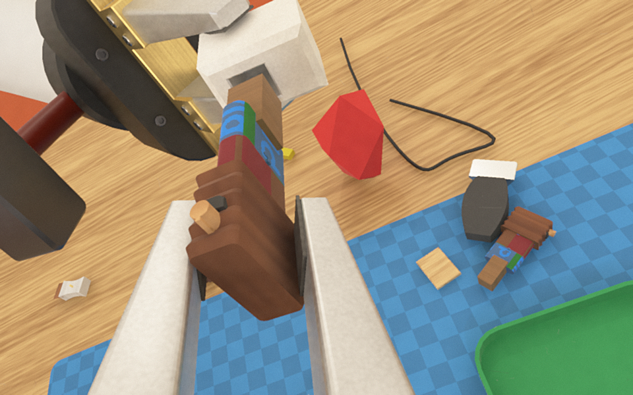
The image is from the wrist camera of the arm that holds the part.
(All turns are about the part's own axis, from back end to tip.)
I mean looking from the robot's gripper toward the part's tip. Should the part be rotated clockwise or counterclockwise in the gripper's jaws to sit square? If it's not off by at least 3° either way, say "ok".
Clockwise
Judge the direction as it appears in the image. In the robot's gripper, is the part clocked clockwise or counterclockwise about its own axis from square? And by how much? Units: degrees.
Counterclockwise, 30°
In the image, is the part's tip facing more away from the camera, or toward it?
Away
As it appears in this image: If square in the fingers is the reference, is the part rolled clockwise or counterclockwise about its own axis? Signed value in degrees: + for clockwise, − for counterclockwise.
-30
